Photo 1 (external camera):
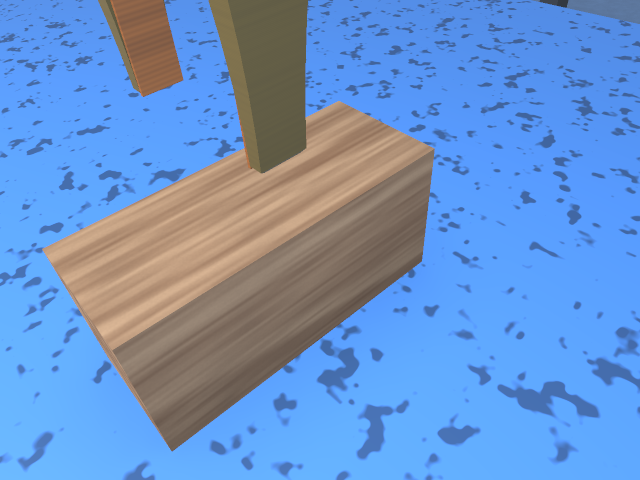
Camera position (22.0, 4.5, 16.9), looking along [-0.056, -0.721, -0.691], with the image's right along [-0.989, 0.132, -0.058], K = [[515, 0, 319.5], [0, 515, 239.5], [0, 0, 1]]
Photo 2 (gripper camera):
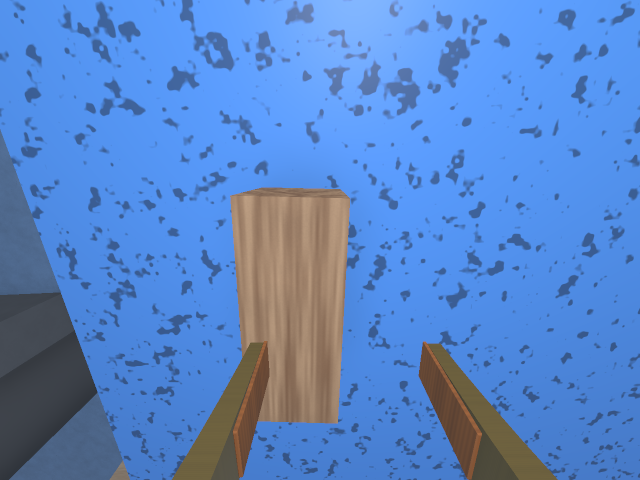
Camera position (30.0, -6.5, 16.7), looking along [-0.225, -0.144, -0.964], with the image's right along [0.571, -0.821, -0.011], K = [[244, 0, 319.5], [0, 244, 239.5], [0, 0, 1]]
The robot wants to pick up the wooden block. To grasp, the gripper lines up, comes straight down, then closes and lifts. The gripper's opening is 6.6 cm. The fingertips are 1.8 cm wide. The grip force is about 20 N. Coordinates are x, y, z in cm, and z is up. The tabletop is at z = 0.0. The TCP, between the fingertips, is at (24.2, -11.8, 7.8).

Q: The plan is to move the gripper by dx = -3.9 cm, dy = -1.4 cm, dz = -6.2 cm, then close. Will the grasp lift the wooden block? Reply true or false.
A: false

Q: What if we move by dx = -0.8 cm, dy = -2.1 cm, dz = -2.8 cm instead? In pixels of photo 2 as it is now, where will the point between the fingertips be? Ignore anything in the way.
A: (361, 349)

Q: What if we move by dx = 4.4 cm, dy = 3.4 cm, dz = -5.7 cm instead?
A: (333, 211)
